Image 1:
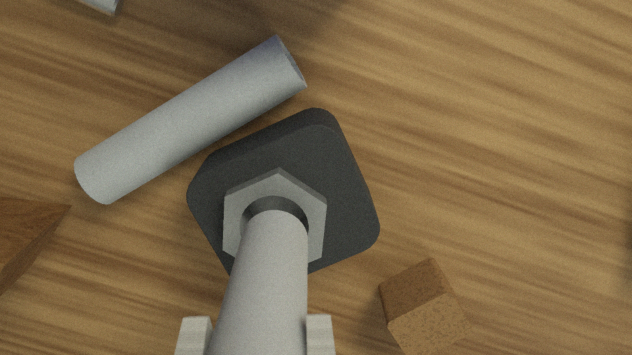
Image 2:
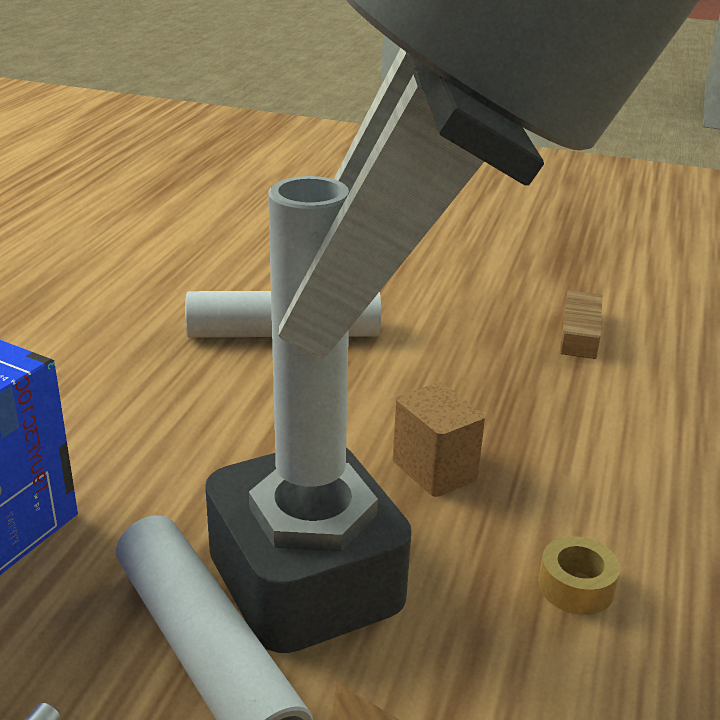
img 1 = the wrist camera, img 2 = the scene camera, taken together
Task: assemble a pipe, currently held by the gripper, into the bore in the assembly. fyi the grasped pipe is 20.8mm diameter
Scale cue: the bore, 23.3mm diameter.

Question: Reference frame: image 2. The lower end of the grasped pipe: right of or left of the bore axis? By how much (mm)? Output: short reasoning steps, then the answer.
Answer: Leading end at (310, 464), bore at (313, 495)
Gap along the axis ≈ 10.9 mm
Pushed straight in, it lands at (310, 493)
Its miss has a component of 2.5 px left
Scale that way ≈ 3.32 px/mm
Offset = 2.5 / 3.32 = 0.8 mm
Answer: left, 0.8 mm

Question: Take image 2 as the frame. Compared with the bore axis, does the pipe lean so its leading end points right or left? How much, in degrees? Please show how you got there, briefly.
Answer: Leading end at (310, 464)
50 mm back along its center line: (310, 316)
If it were straight, that would be at (311, 316)
The difference has a component of 1.3 px left
At about 3.71 px/mm, that's 1.3 / 3.71 = 0.4 mm
Its tail end leans asin(0.4 / 50) = 0° that way
Answer: 0°

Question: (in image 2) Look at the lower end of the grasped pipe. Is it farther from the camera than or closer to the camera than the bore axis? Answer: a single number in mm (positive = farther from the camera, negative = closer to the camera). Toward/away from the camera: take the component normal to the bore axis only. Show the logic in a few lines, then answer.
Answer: Image 2: leading end at (310, 464), bore at (313, 495)
Image 1: leading end at (274, 240), bore at (274, 227)
Let g be the gap along the axis, d the offset away from image 2's camera, and s the offset to the right in image 2
s ≈ -0.7 mm
In image 2 it looks 9.1 mm out along the axis: 0.78 g + 0.63 d = 9.1
In image 1 it looks 0.9 mm across the axis (right is positive): 0.99 d + 0.16 s = 0.9
Solving: g = 10.8 mm, d = 1.0 mm
Answer: 1.0
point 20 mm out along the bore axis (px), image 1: (269, 256)
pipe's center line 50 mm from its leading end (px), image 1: (260, 339)
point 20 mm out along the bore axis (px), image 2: (313, 441)
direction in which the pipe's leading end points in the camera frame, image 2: [-0.02, 0.85, 0.52]
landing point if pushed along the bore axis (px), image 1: (276, 225)
